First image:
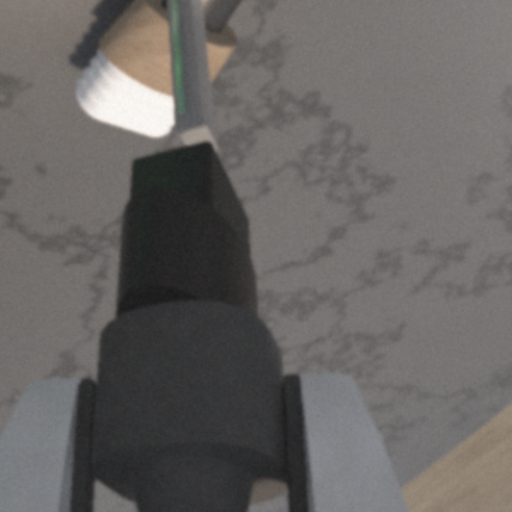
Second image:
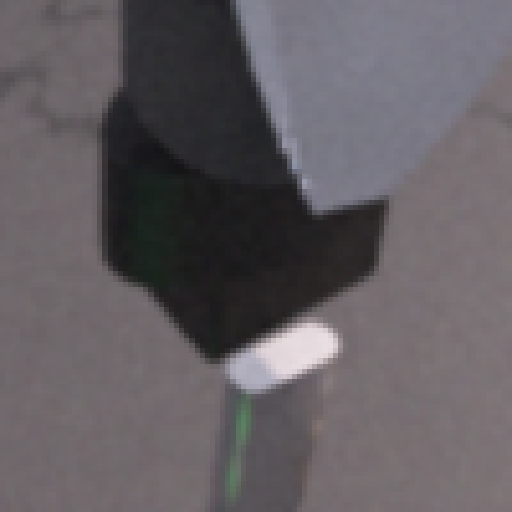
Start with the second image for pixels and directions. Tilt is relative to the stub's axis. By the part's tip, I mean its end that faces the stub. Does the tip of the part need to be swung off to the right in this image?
No.
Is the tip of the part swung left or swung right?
It's swung right.
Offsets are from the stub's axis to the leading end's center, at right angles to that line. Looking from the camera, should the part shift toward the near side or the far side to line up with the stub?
Far side
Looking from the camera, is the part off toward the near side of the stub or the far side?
Near side
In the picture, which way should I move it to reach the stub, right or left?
right
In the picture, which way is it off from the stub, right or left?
left
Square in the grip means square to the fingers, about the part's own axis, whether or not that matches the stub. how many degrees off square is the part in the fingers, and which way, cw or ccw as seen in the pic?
17.0° ccw
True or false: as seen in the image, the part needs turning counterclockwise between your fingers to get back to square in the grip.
False
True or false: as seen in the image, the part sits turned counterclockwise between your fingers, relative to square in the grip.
True
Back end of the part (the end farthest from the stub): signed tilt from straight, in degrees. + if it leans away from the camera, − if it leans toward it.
-4.7°
